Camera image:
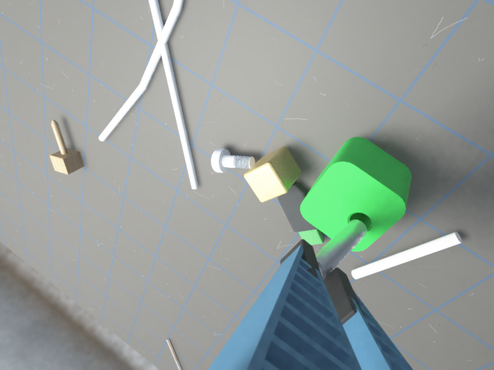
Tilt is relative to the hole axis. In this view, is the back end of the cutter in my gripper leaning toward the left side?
Yes
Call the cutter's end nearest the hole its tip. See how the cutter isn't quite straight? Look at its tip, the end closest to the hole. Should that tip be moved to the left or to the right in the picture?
Left
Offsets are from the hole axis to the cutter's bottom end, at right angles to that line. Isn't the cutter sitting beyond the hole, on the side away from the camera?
Yes
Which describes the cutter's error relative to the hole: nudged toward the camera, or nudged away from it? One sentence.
It's nudged away from the camera.
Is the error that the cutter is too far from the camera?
Yes
